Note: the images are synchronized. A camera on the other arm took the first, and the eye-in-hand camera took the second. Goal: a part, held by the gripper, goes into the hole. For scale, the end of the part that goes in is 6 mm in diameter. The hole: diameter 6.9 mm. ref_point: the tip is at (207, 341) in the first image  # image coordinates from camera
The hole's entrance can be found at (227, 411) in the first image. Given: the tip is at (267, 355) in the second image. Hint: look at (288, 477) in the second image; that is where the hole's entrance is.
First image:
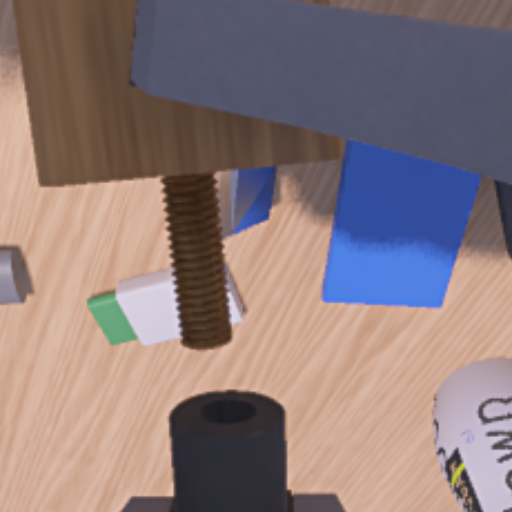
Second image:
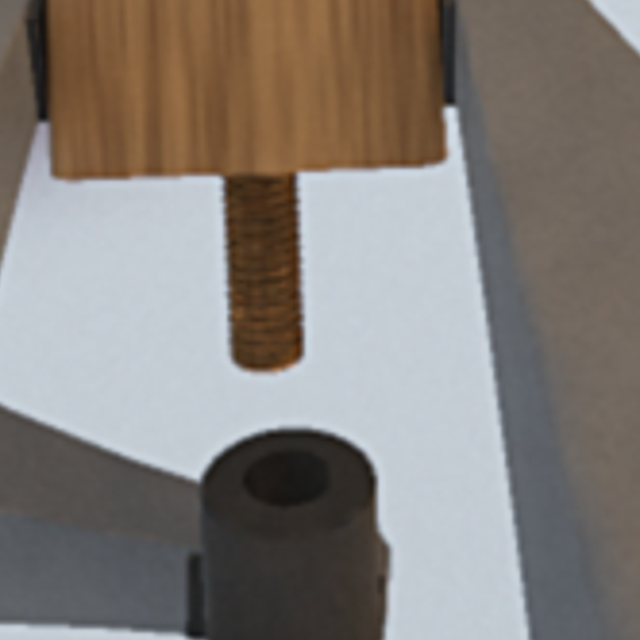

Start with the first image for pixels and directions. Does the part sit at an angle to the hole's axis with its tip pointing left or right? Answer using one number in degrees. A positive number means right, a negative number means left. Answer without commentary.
3
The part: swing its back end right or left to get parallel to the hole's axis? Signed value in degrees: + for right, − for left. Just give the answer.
3
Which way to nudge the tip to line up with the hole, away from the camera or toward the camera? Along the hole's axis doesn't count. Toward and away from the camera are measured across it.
Away
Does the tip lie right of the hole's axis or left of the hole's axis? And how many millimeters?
2 mm left
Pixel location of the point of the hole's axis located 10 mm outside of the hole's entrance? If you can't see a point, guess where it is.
(224, 329)
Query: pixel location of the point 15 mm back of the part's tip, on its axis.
(191, 203)
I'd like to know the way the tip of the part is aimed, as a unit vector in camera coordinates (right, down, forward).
[0.06, 0.89, 0.45]
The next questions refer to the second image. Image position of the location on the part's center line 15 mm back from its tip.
(259, 171)
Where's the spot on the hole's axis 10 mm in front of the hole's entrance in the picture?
(283, 361)
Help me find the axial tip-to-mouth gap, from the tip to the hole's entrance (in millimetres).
9
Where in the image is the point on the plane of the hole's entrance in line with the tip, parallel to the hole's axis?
(272, 461)
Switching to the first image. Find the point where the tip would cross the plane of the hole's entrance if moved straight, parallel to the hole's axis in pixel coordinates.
(211, 417)
